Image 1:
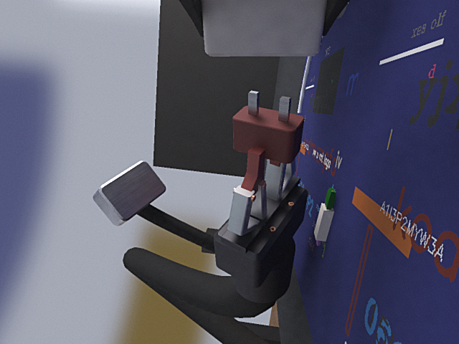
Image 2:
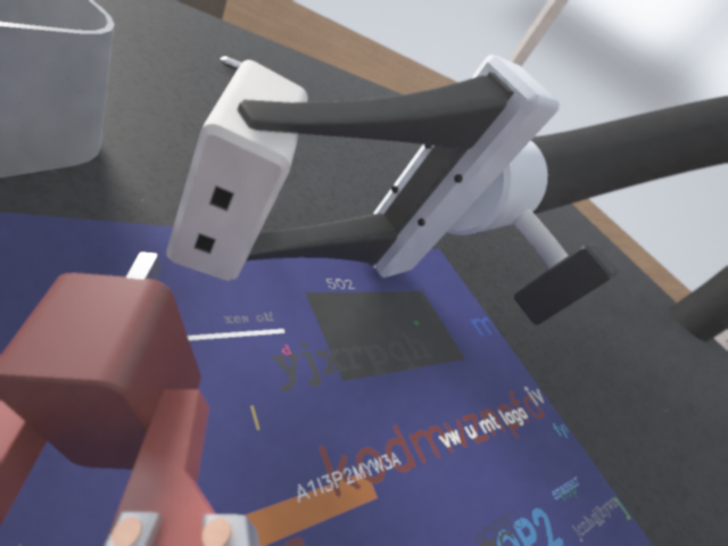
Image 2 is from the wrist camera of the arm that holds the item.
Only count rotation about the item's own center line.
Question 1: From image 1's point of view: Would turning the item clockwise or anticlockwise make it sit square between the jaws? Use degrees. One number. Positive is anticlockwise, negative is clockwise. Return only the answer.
-5.7
